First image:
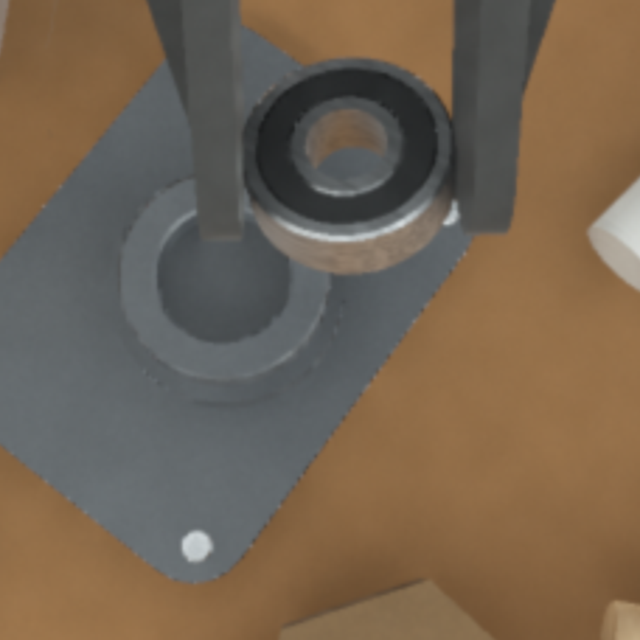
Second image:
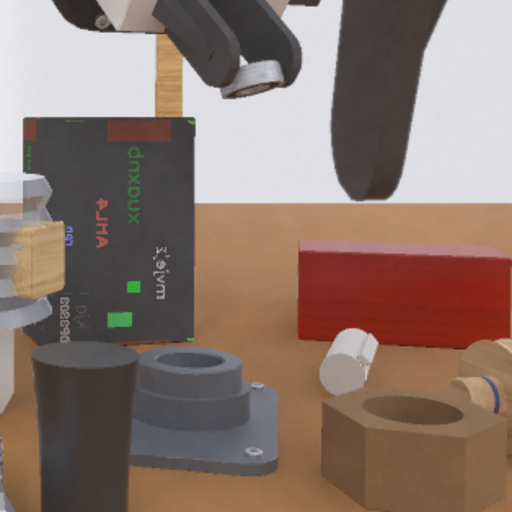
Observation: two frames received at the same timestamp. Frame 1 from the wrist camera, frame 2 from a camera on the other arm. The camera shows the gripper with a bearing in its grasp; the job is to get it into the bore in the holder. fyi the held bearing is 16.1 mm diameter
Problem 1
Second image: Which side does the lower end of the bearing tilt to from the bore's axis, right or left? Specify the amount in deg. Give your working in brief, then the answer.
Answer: Lower end at [253, 90]
10 mm back along its center line: [243, 53]
If it were straight, that would be at [253, 51]
The difference has a component of 9.5 px left
At about 4.0 px/mm, that's 9.5 / 4.0 = 2.4 mm
Its back end leans asin(2.4 / 10) = 14° that way, so its lower end points right
Answer: 14° right
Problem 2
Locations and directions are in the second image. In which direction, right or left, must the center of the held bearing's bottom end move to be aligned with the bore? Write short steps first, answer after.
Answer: Lower end at [253, 90], bore at [189, 358]
Gap along the axis ≈ 69.8 mm
Pushed straight in, it lands at [250, 359]
Its miss has a component of 61.3 px right
Scale that way ≈ 3.95 px/mm
Offset = 61.3 / 3.95 = 15.5 mm
Answer: left
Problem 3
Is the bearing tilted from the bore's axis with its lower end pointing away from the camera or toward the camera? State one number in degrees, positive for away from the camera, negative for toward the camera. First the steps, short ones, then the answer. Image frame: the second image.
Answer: If it were straight, the bearing would be seen about 91° from end-on
It's seen about 100° from end-on
Its back end leans 100 - 91 = 9° away from the camera, so its lower end points toward the camera
Answer: -9
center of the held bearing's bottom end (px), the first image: [352, 180]
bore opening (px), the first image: [223, 272]
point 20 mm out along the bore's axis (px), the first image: [213, 237]
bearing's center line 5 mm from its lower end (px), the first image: [346, 146]
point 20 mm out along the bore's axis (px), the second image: [189, 282]
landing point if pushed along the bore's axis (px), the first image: [335, 327]
